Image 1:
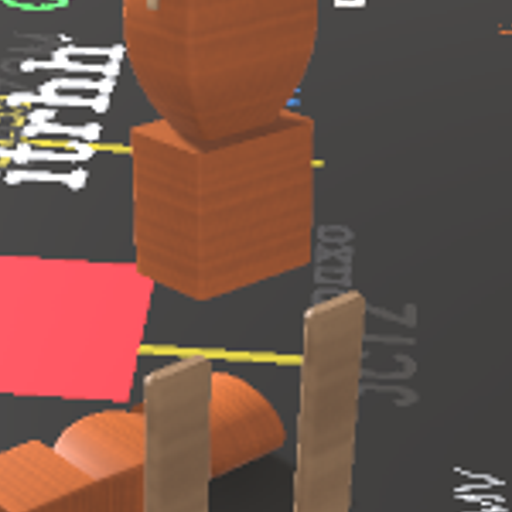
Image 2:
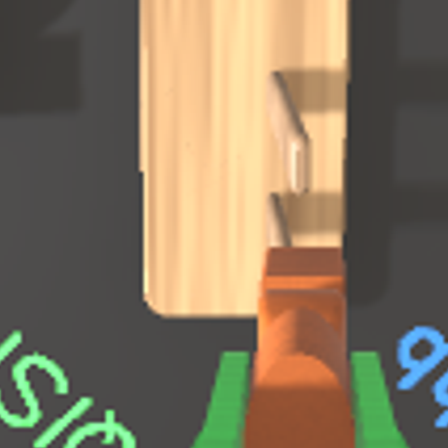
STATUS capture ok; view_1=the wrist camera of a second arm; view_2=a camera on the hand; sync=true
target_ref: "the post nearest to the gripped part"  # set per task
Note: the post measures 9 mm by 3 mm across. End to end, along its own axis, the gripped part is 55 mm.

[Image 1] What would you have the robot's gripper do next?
Tilt the gripped part's rear end 5° toward the camera, pivoting on its leading end. Shift the gripped part 5 mm left and 5 mm toward the camera. Then push it straight on.
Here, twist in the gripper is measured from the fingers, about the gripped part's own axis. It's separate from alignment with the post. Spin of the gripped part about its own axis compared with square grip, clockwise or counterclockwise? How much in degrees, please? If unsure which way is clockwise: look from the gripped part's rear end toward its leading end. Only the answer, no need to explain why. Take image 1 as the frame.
0°
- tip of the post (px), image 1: [178, 366]
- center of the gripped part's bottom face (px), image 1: [224, 268]
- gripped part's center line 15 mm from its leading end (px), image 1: [223, 134]
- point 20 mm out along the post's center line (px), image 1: [179, 200]
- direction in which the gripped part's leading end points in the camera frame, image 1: [-0.03, 0.82, 0.57]
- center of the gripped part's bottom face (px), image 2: [303, 303]
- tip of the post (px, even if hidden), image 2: [298, 324]
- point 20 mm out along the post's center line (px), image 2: [309, 371]
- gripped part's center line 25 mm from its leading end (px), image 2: [302, 358]
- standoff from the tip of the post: 10 mm
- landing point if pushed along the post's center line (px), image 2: [298, 282]
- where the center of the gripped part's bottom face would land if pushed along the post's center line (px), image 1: [222, 347]
